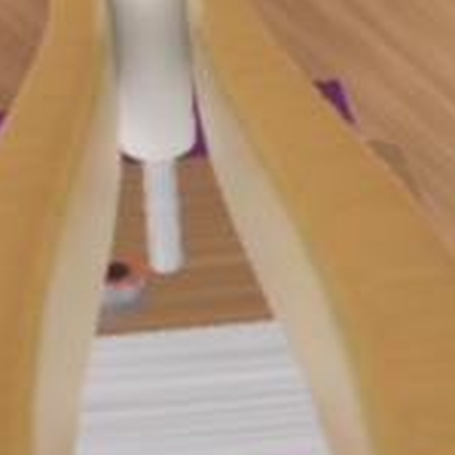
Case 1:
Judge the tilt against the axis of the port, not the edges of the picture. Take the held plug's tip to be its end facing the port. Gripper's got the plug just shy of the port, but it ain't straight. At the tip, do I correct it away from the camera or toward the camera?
Toward
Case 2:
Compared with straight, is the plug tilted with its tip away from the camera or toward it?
It's tilted with its tip away from the camera.
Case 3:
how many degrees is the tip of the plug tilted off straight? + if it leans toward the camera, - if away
-2°
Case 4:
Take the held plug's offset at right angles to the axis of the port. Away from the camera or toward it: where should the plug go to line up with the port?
Away from it
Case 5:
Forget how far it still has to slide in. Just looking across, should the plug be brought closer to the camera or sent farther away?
farther away
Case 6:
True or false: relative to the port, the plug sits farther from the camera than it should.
False
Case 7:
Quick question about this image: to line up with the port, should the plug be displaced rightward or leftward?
It should be displaced leftward.
